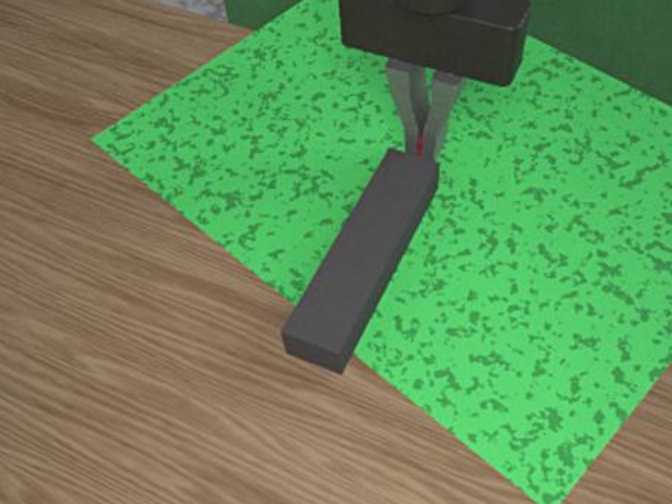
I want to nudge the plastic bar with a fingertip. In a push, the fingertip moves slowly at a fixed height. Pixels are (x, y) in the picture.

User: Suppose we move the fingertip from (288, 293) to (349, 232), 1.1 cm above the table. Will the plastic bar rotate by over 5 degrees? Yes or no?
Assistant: No
